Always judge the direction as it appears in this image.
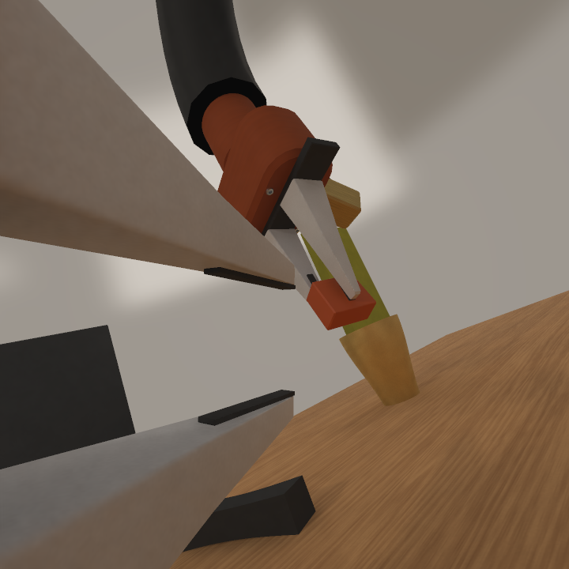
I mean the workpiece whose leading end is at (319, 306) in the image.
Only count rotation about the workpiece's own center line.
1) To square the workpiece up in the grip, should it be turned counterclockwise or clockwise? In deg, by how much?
clockwise, 11°
